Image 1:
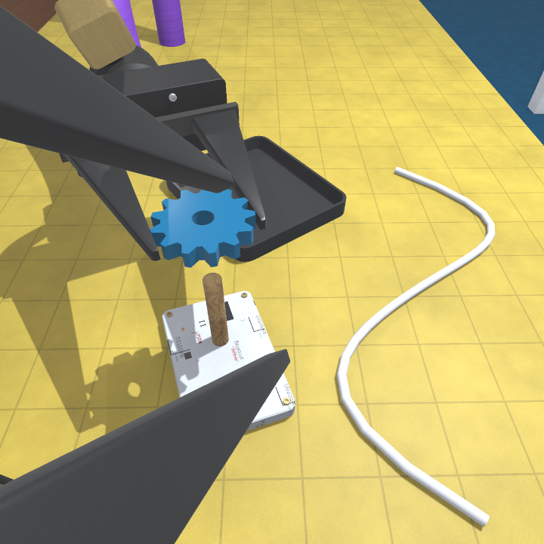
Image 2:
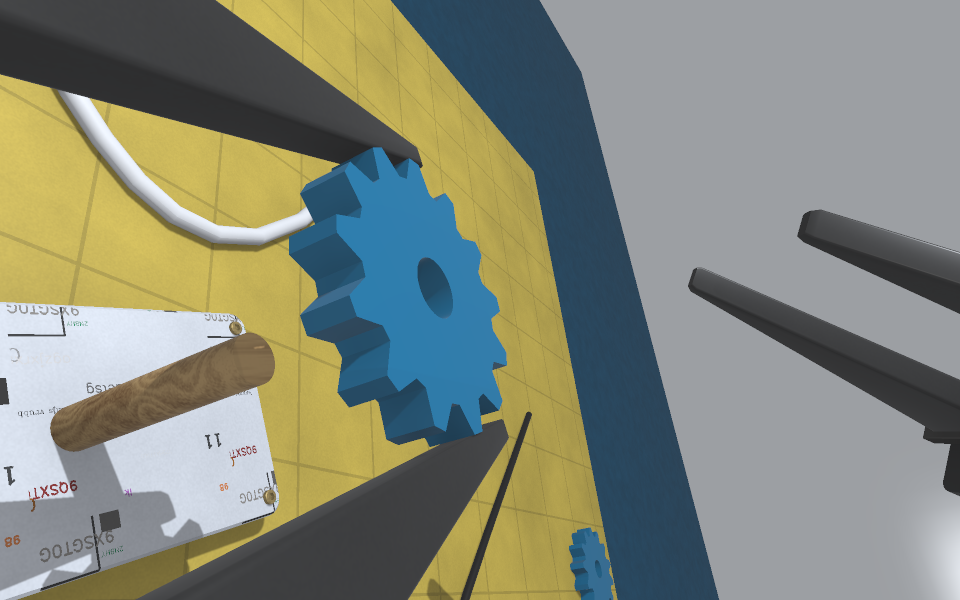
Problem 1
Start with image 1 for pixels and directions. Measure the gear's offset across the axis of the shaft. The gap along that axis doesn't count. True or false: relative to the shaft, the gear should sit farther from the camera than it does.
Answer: False
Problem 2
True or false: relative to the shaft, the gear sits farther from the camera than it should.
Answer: True
